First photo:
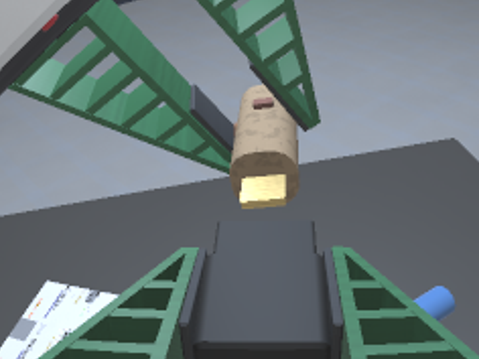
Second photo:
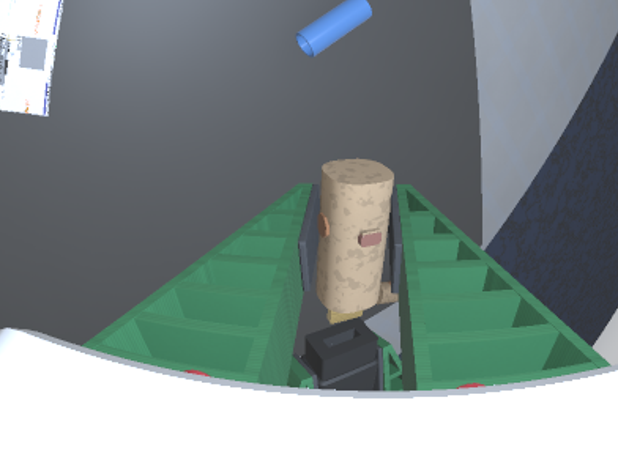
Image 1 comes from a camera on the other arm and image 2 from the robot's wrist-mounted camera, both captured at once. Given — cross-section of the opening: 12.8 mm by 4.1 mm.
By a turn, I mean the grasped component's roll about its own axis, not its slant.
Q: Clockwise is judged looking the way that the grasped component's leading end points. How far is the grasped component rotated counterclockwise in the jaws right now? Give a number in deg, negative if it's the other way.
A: 29
